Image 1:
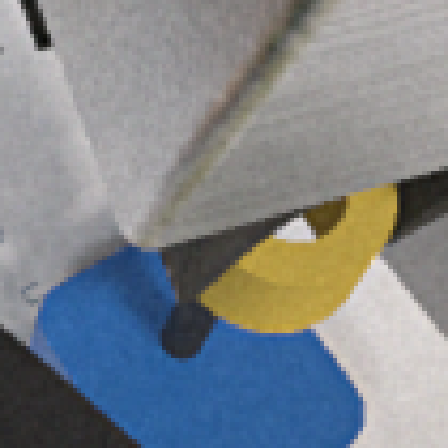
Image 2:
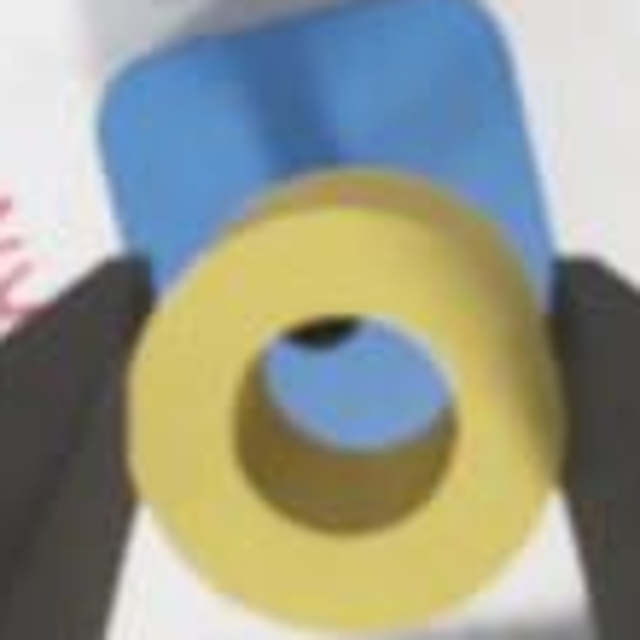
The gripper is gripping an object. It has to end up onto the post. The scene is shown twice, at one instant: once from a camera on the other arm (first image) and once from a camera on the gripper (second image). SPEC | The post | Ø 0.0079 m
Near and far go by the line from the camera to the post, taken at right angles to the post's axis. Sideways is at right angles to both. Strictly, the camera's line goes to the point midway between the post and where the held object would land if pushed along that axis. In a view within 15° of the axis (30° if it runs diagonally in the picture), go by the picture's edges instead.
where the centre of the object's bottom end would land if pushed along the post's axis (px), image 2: [360, 344]
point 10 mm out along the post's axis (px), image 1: [249, 215]
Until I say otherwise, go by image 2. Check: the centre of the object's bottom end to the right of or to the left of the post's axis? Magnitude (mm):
right, 3 mm
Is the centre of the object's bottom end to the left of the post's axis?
no
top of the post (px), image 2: [316, 302]
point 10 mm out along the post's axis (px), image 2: [314, 328]
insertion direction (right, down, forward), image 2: [0.00, -0.11, 0.99]
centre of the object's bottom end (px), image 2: [360, 352]
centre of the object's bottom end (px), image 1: [267, 246]
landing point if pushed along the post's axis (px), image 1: [263, 254]
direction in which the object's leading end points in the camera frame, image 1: [0.06, 0.39, 0.92]
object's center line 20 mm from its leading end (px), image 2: [344, 422]
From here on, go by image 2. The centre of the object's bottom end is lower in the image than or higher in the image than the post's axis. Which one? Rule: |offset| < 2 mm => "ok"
lower
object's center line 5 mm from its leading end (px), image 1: [273, 235]
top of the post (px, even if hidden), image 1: [235, 241]
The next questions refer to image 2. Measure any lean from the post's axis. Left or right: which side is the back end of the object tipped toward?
Left
